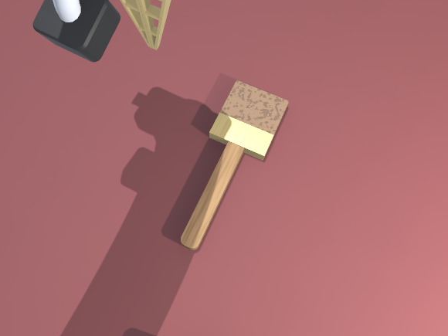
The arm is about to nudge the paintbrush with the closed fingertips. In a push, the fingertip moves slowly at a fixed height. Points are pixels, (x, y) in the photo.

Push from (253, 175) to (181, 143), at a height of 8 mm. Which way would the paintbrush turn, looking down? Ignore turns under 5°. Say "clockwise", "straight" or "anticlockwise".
clockwise
